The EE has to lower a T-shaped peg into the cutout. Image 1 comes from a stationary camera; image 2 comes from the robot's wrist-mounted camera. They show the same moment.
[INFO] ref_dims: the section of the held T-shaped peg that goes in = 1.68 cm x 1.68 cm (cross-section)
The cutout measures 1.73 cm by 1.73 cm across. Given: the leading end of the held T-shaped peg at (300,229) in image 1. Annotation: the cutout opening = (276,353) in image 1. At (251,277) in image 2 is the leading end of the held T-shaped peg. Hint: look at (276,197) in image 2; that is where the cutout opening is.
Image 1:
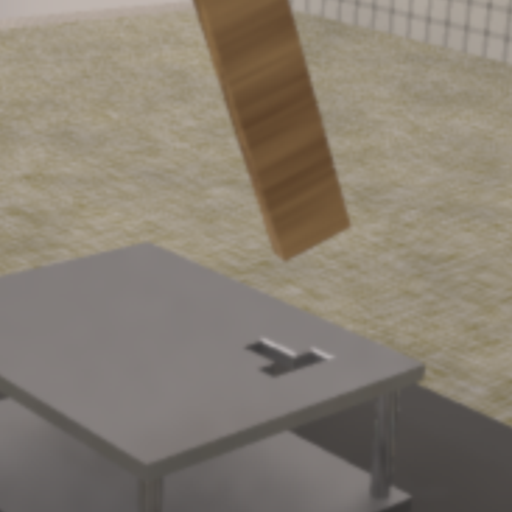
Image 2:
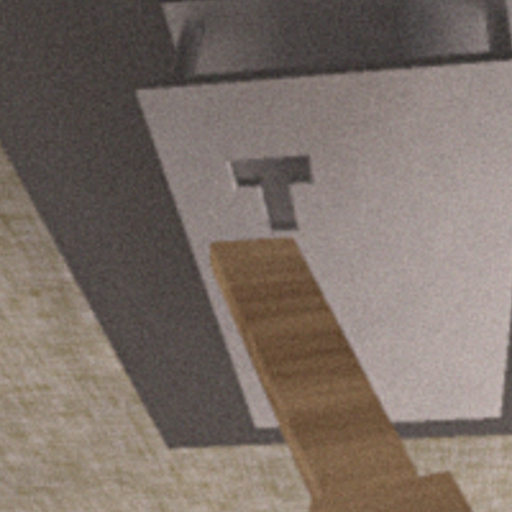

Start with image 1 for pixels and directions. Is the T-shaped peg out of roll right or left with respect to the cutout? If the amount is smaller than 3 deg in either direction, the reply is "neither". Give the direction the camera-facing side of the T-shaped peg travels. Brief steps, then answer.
Across its tip, its midline runs from (267,246) to (332,212)
Matched to the cutout, that would run from (273,250) to (326,209)
So it's rolled about 16° left
=> Left
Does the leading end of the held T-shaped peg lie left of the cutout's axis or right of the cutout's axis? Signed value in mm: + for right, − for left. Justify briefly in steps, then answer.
Tip at (300,229), cutout at (276,353)
Gap along the axis ≈ 30.3 mm
Pushed straight in, it lands at (293,356)
Its miss has a component of 16.3 px right
Scale that way ≈ 4.37 px/mm
Offset = 16.3 / 4.37 = 3.7 mm
=> 3.7
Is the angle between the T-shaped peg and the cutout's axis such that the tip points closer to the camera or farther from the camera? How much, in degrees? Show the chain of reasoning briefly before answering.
If it were straight, the T-shaped peg would be seen about 72° from end-on
It's seen about 58° from end-on
Its rear end leans 72 - 58 = 14° closer to the camera, so its tip points farther from the camera
=> 14 deg farther
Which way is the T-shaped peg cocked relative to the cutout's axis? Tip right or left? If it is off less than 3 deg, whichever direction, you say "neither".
Right
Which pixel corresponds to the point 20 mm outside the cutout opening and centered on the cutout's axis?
(281,271)
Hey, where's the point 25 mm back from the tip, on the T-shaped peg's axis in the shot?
(270,131)
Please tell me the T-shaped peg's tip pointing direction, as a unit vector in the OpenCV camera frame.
[0.25, 0.74, 0.62]
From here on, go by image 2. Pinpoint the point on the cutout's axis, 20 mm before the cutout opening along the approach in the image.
(269,256)
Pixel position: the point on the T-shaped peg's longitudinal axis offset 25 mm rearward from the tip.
(289,359)
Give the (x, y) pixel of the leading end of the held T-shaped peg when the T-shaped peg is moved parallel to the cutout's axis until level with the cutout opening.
(264,185)
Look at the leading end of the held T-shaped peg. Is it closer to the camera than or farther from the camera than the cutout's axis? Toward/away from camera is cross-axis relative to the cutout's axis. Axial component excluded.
Closer
